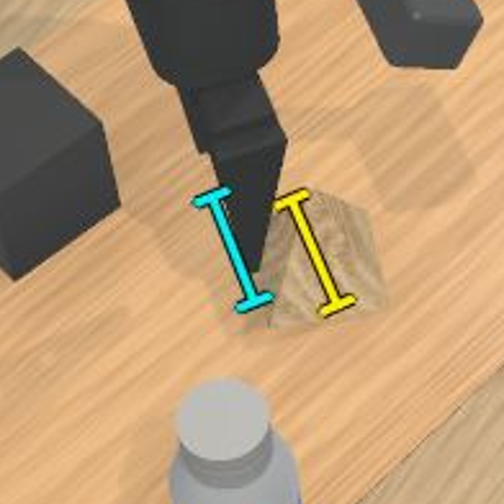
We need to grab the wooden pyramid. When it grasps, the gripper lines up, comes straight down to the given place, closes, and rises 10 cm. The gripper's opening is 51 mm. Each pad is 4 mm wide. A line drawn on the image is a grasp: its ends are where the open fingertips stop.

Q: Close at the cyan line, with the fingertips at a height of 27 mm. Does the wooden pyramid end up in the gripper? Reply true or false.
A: false
